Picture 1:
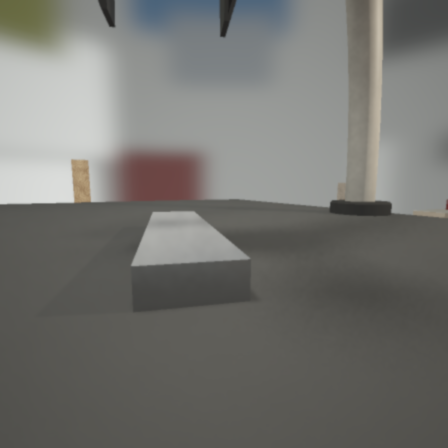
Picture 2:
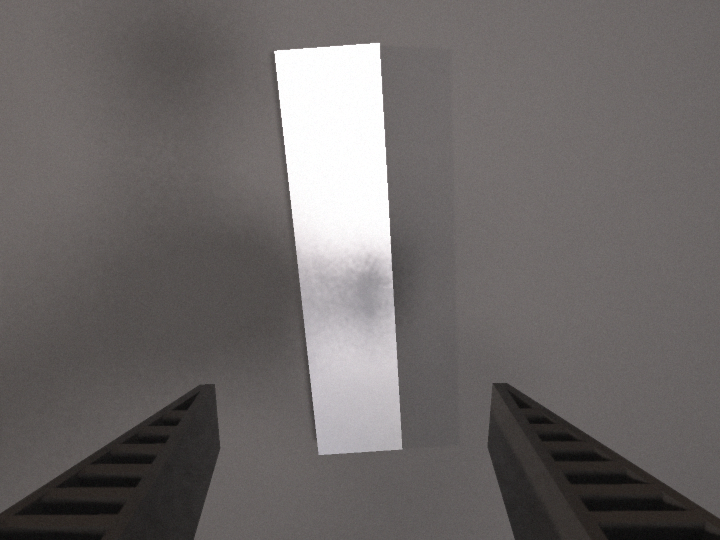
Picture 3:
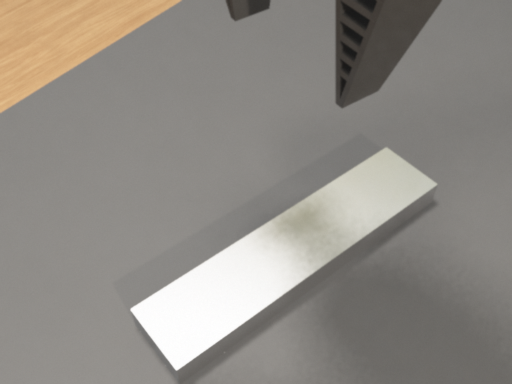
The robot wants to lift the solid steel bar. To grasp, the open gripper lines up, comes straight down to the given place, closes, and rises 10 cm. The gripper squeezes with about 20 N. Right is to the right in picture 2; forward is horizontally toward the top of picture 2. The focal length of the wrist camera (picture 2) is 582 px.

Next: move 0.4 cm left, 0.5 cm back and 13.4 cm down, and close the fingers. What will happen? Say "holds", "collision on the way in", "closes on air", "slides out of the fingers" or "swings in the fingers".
holds

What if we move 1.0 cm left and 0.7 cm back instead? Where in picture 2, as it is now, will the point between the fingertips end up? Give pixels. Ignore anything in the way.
(315, 440)

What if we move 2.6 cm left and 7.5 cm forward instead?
(226, 94)

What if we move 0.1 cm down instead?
(354, 414)

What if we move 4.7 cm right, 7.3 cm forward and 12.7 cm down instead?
(467, 90)
